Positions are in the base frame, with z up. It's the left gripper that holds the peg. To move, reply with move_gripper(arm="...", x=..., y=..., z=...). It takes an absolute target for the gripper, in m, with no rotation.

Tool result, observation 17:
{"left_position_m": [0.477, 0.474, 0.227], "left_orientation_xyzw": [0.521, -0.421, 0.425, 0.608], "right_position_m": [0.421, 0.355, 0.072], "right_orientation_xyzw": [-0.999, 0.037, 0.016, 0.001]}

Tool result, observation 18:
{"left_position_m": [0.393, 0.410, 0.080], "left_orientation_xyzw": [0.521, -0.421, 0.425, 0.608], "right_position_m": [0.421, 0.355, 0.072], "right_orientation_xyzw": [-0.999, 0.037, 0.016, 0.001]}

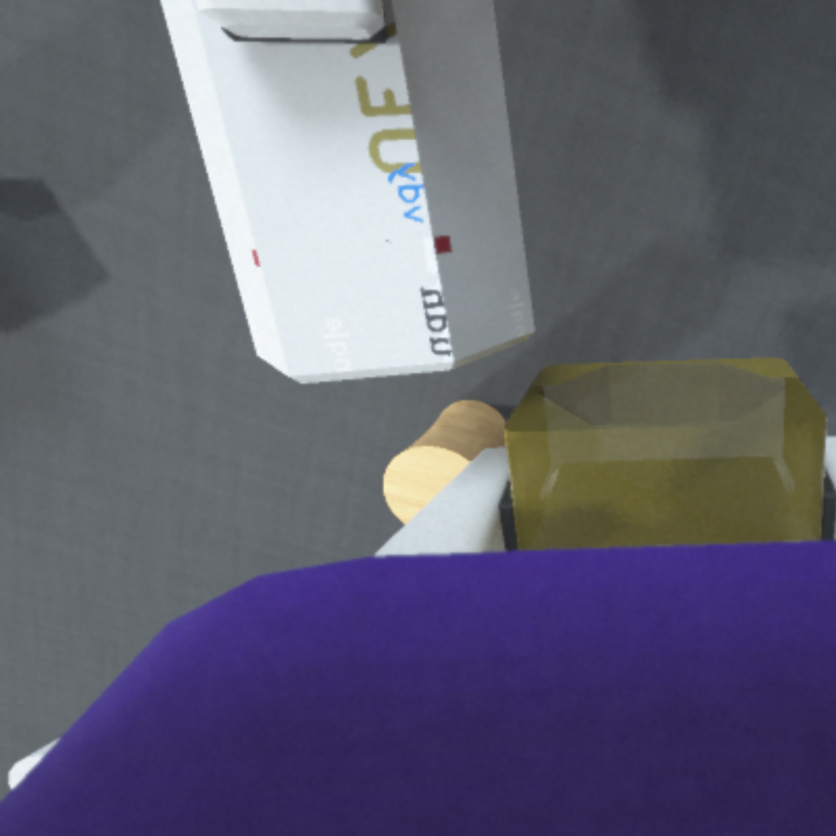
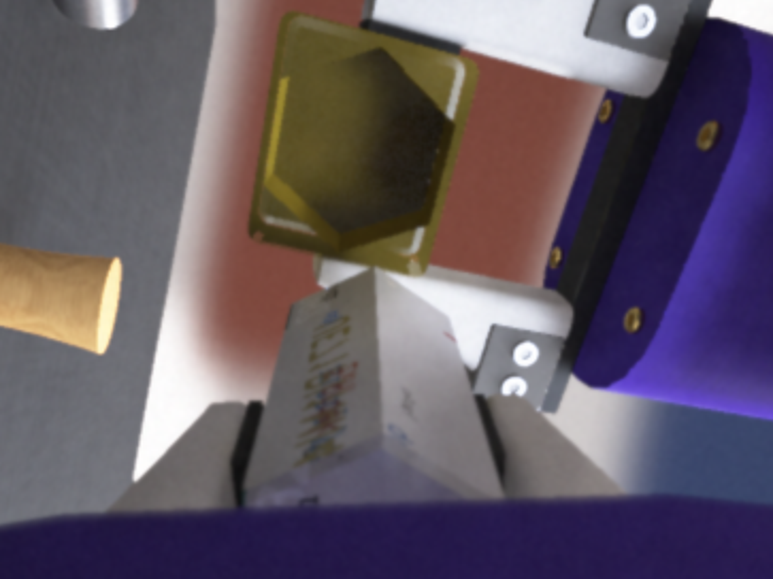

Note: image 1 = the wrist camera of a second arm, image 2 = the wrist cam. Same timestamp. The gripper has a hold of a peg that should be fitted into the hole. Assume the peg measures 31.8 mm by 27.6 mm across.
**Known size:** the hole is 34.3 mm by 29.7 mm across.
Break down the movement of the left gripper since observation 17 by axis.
[-0.084, -0.064, -0.147]
